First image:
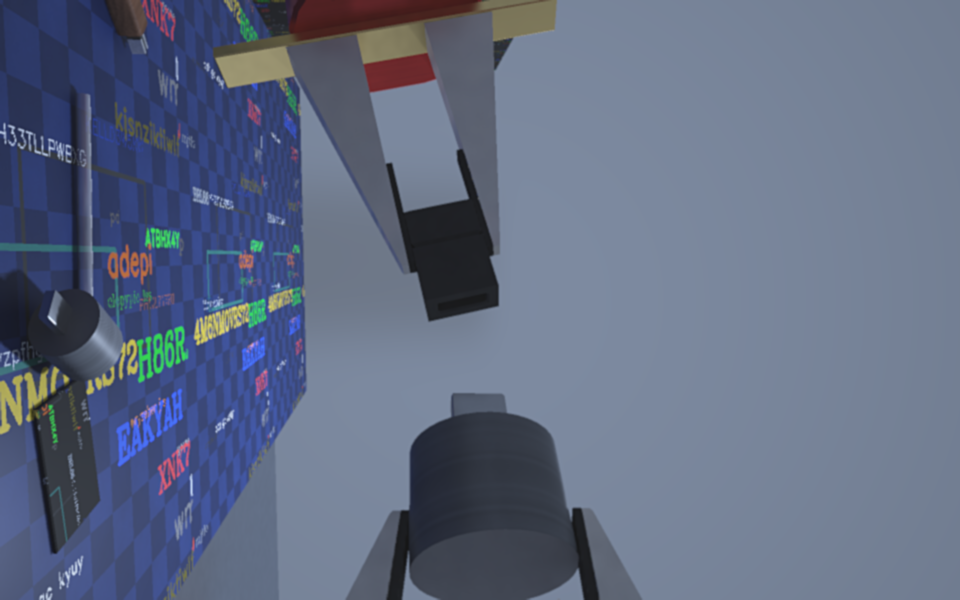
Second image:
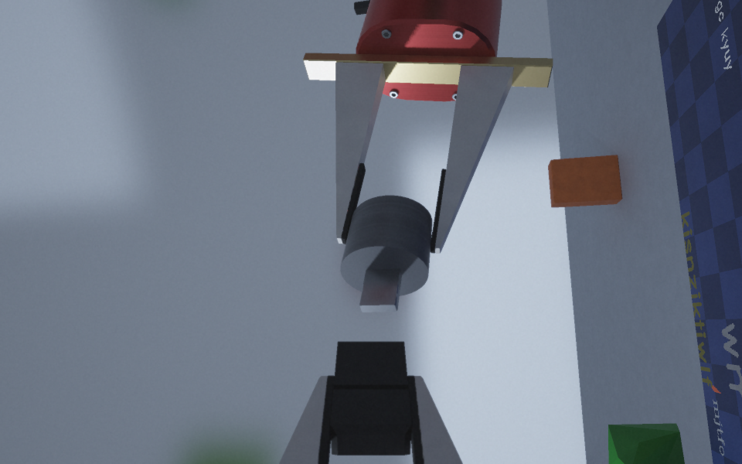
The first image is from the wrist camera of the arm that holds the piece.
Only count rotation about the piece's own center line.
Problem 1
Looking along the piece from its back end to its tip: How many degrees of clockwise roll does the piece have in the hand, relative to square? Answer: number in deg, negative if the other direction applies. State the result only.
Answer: 8
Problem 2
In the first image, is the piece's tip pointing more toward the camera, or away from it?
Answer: Away
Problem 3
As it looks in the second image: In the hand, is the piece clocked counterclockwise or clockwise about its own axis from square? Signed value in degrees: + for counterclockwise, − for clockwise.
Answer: 8
